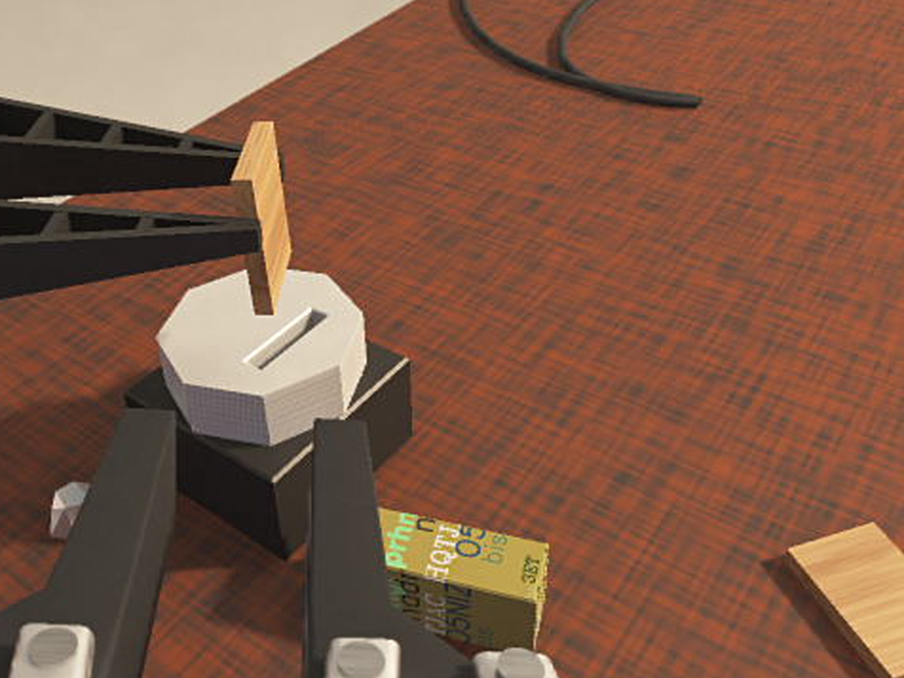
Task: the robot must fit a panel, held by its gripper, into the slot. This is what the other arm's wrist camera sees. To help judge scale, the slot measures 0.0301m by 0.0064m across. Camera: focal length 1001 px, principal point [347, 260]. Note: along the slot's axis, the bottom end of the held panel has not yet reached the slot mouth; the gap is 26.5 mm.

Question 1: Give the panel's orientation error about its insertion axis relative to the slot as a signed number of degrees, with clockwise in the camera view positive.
-32°

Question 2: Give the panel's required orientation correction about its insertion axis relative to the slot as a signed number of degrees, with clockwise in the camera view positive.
32°

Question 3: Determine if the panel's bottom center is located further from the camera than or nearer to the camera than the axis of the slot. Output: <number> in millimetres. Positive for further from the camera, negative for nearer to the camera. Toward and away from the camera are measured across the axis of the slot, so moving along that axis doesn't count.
-7

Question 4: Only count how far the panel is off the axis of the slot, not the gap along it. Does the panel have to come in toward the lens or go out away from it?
out
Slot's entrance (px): [287, 337]
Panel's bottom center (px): [273, 282]
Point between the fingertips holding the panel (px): [272, 199]
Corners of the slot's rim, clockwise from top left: [245, 360], [311, 308], [327, 315], [260, 368]
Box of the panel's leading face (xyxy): [254, 251, 291, 315]
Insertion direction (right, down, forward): [0.07, 0.82, 0.58]
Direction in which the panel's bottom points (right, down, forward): [0.08, 0.80, 0.59]
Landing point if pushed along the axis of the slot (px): [283, 354]
